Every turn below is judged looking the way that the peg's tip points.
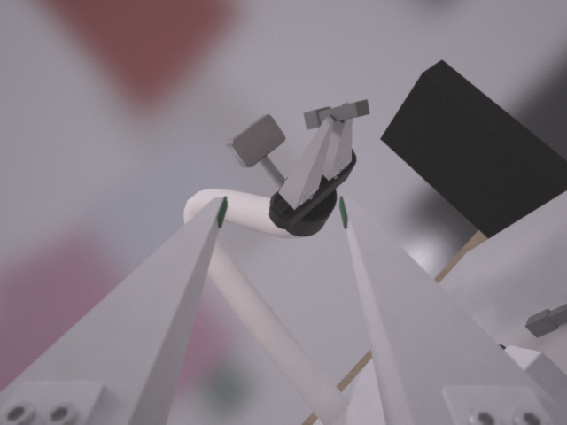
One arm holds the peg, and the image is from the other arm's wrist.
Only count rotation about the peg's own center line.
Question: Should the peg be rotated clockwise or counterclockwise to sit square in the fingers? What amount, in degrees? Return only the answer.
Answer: Clockwise, 22 degrees
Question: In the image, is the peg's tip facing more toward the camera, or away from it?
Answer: Toward
